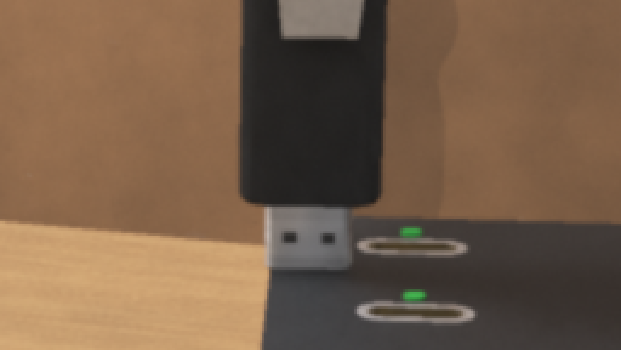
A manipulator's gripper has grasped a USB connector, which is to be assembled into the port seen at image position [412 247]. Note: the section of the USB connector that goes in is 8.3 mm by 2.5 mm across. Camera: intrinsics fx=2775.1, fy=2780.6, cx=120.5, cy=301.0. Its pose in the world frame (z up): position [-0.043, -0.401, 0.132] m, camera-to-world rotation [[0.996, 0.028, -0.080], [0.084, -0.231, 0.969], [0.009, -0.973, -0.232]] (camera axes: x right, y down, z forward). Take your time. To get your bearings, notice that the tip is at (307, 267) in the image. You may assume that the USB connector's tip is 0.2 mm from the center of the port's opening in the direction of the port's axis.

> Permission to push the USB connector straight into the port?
No. Move the USB connector 10.1 mm right and 8.3 mm farther from the camera. Then slide it straight in.
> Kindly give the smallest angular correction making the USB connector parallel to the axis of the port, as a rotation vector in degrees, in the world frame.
[0, 0, 0]
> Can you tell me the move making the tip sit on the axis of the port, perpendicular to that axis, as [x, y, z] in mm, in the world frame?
[10.2, 8.2, 0.6]
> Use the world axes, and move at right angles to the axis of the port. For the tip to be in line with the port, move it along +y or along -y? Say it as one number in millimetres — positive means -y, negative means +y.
-8.2
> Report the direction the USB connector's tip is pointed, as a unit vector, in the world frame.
[0.00, 0.08, -1.00]
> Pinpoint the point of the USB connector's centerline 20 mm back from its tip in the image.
(312, 65)
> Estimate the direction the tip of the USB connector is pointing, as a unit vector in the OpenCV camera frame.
[0.00, 0.95, 0.31]
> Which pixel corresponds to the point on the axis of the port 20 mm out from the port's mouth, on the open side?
(419, 49)
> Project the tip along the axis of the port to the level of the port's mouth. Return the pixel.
(307, 268)
